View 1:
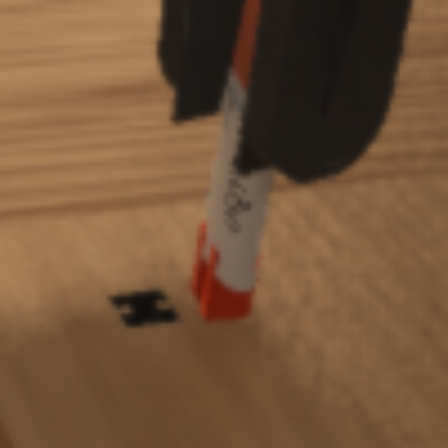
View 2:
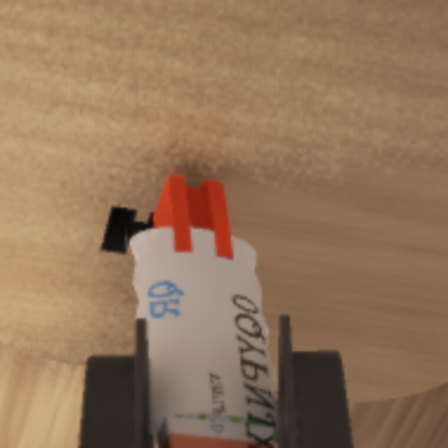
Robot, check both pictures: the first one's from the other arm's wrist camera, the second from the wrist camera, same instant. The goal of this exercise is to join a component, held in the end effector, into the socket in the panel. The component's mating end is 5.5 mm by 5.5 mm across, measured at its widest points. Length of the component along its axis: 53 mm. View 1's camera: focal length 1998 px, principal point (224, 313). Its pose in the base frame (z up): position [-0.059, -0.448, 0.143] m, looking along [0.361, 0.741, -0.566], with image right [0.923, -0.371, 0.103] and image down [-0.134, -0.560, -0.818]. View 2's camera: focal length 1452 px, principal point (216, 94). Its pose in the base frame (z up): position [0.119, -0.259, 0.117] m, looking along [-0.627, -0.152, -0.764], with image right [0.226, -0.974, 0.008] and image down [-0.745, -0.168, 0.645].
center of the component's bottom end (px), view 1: (218, 307)
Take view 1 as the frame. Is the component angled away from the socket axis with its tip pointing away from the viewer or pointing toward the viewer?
away
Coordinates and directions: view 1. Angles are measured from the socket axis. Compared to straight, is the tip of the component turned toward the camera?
No
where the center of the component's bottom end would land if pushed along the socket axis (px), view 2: (187, 185)
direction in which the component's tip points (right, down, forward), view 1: [-0.14, 0.76, 0.63]
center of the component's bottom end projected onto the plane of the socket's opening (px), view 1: (217, 315)
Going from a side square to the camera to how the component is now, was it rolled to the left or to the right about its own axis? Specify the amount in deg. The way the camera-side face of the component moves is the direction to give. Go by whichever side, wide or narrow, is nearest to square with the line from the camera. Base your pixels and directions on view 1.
Hard to tell from this view: probably between 2 degrees right and 41 degrees right. A closer look or another angle would help.
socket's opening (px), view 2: (137, 233)
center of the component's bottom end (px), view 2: (187, 193)
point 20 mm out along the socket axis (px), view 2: (130, 392)
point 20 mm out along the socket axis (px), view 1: (159, 156)
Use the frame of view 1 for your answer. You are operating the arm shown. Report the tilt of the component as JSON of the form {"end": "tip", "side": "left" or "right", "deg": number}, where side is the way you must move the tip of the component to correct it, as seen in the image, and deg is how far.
{"end": "tip", "side": "right", "deg": 2}
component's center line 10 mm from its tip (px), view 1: (231, 237)
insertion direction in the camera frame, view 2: [-0.01, -0.65, 0.76]
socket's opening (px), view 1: (144, 307)
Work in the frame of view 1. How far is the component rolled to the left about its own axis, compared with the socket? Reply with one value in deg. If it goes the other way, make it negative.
4
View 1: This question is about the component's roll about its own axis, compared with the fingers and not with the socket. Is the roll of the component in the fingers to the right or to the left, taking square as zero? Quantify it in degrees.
18 degrees left
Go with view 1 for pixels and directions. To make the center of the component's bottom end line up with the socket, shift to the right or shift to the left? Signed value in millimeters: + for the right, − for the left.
-8.4
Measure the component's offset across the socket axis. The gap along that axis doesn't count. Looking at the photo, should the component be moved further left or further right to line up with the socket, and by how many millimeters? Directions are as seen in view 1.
Further left, 8.4 mm
